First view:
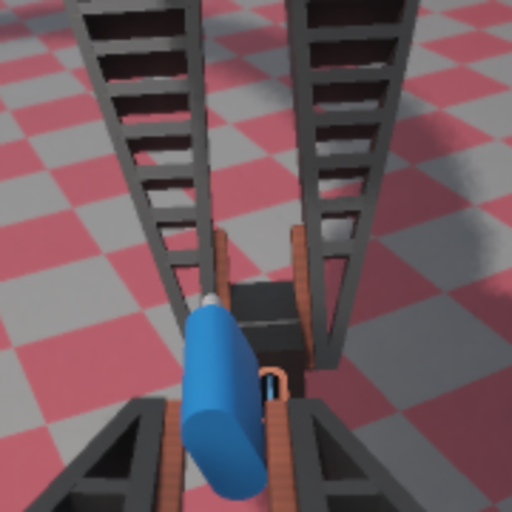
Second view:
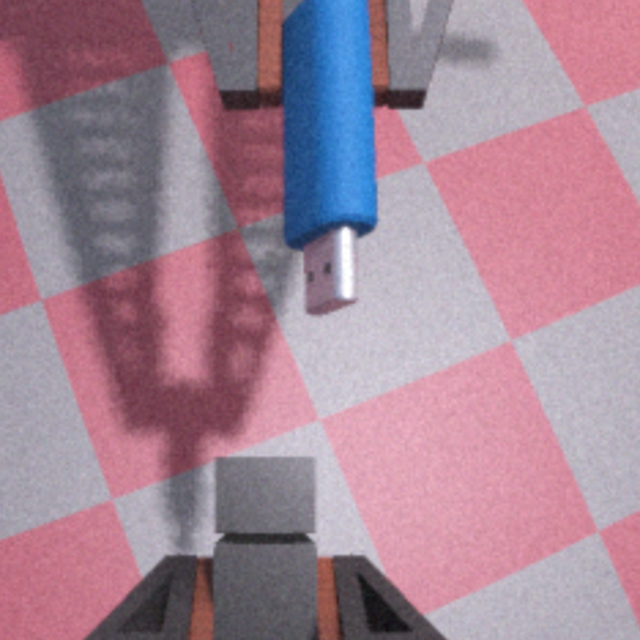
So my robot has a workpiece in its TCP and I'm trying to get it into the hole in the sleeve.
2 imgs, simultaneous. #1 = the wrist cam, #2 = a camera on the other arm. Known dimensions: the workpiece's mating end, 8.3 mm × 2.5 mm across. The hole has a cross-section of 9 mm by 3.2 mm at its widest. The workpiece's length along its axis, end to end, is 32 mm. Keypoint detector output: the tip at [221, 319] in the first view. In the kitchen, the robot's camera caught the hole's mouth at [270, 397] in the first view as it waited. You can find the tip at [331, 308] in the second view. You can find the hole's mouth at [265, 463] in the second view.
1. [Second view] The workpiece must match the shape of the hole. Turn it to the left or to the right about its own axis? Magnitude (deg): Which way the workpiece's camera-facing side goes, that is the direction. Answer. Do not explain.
23° left
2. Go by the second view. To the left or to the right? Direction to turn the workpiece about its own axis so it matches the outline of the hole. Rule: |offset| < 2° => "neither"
Left
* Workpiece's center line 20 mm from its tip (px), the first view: [223, 398]
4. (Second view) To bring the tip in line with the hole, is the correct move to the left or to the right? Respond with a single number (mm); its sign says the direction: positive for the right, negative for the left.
-6.9
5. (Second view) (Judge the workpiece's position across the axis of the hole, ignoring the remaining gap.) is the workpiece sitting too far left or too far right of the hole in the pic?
too far right
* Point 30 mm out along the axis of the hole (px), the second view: [265, 214]
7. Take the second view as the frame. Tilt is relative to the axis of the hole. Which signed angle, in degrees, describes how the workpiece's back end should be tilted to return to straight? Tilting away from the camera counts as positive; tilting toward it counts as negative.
+2°
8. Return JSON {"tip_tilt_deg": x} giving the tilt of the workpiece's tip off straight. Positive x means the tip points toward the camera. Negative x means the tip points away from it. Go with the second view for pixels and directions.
{"tip_tilt_deg": -2}
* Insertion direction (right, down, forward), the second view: [0.00, 0.96, -0.27]
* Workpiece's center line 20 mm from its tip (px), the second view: [326, 113]
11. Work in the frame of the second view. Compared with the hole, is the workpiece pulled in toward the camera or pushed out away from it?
Pulled in
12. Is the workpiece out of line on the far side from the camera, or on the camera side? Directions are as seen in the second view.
On the camera side, 21.2 mm.
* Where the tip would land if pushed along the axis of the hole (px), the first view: [220, 275]
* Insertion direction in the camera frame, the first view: [-0.01, -0.31, 0.95]
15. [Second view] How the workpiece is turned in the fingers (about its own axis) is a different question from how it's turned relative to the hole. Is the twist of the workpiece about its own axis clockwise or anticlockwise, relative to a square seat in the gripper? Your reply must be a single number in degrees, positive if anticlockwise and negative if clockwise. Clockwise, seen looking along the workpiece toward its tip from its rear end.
+27
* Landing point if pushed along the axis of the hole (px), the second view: [333, 444]
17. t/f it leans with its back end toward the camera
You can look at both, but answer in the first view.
true
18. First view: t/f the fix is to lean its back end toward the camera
false
